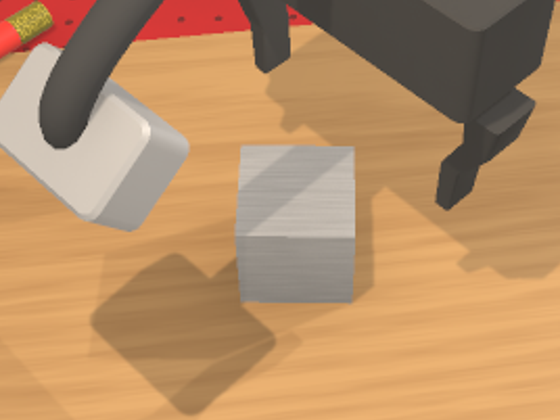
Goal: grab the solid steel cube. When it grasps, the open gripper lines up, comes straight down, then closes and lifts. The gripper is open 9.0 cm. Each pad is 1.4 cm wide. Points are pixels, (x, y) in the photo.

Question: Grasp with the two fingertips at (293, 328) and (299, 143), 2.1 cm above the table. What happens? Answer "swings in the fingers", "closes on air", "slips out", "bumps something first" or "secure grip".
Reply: secure grip
